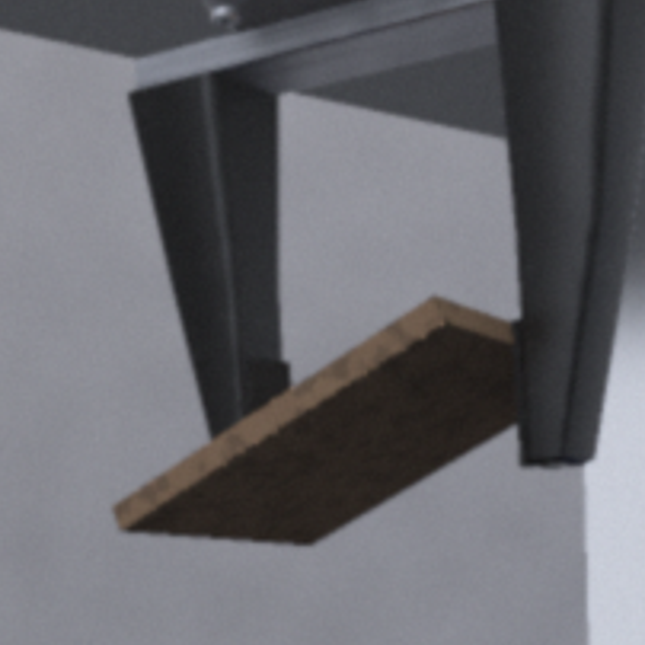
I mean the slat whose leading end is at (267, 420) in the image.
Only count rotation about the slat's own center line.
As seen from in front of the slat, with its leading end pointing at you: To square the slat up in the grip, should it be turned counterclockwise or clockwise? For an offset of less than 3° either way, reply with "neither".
clockwise

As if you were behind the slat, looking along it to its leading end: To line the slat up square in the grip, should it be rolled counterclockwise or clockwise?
counterclockwise

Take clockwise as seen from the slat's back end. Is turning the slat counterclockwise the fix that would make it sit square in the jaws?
yes

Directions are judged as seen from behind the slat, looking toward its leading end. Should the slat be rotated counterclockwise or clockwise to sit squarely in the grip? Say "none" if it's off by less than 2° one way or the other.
counterclockwise
